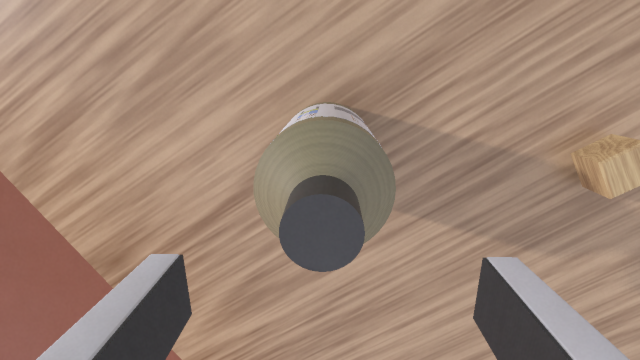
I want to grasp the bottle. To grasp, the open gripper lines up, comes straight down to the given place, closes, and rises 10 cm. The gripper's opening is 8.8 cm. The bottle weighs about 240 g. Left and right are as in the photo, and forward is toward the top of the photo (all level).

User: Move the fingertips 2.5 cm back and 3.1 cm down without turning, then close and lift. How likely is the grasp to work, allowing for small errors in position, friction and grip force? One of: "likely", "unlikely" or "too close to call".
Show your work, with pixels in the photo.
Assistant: Open fingertips: [225, 291] and [435, 294]
Their height above the table: 11.6 cm
Way in: clear.
Between the pads: nothing. They close 1.3 cm to the side of it.
Answer: unlikely

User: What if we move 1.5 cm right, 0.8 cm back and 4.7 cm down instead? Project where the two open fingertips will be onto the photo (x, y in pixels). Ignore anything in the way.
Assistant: [265, 238] and [463, 240]
